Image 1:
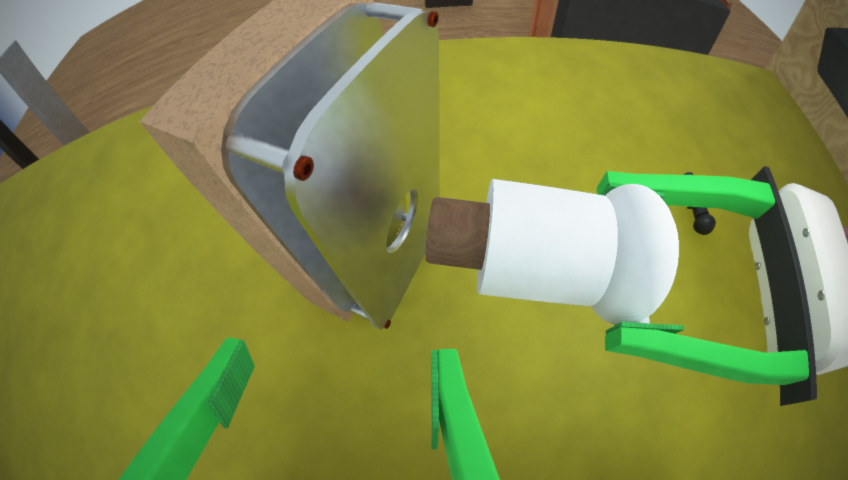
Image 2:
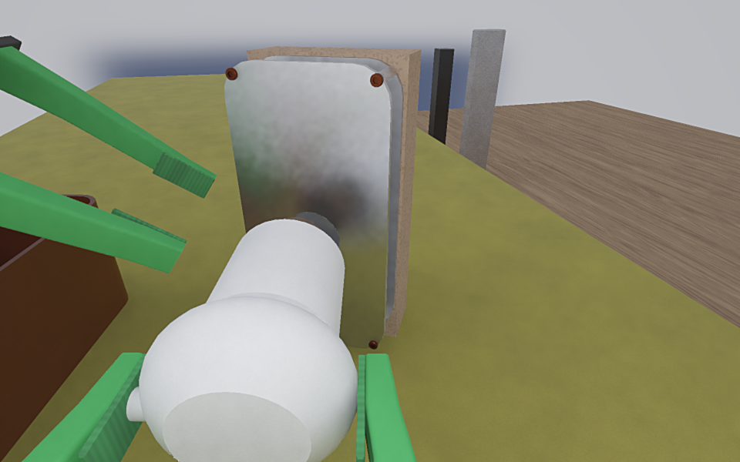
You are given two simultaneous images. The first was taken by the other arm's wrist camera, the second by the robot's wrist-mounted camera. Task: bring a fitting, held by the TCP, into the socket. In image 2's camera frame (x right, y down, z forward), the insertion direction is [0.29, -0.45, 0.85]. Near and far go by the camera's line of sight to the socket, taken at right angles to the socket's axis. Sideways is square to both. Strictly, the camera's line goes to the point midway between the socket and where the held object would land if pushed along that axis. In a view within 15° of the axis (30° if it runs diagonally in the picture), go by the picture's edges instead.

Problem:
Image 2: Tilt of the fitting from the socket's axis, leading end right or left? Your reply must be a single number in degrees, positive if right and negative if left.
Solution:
-13
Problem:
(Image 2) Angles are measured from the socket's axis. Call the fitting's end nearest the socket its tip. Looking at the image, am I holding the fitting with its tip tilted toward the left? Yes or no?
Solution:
Yes
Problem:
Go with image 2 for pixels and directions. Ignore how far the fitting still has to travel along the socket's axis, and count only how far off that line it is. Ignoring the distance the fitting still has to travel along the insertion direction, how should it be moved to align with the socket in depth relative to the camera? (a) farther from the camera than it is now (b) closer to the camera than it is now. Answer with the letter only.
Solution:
a
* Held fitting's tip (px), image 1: x=430, y=229
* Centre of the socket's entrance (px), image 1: x=403, y=221
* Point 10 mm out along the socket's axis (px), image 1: x=425, y=230
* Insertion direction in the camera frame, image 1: [-0.90, -0.37, 0.22]
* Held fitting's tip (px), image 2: x=297, y=241
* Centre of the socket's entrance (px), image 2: x=312, y=238
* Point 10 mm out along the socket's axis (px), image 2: x=304, y=248
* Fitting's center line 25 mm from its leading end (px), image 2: x=288, y=273
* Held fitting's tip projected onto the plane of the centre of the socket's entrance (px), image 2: x=309, y=228
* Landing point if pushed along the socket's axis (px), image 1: x=400, y=217
